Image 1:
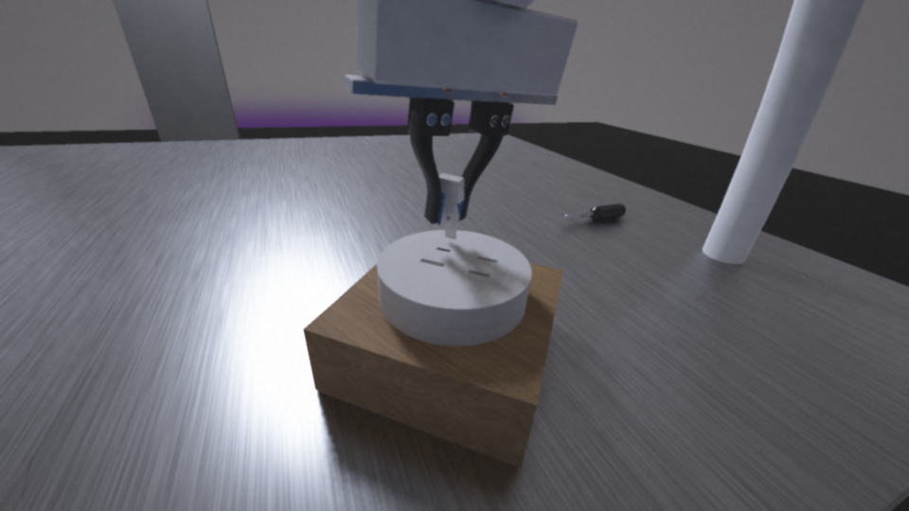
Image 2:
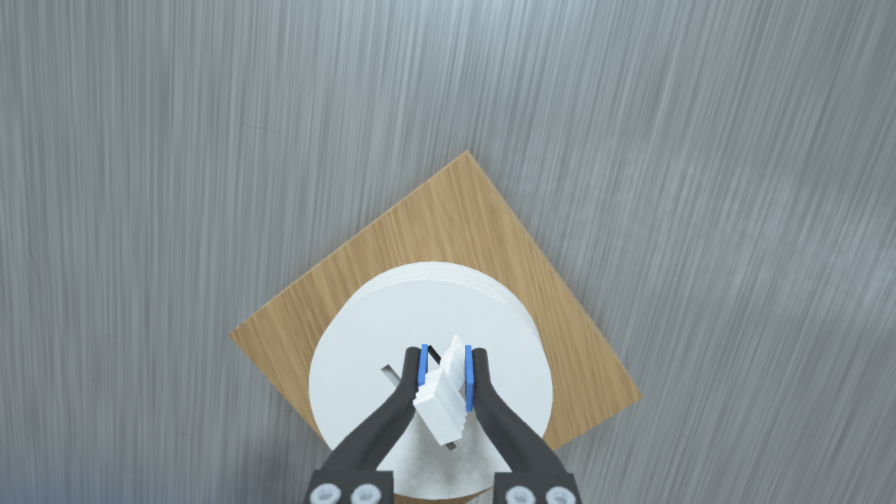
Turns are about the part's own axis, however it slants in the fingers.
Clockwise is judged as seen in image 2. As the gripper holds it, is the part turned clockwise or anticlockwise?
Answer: anticlockwise
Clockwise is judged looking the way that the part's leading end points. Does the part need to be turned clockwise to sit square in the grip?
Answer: yes
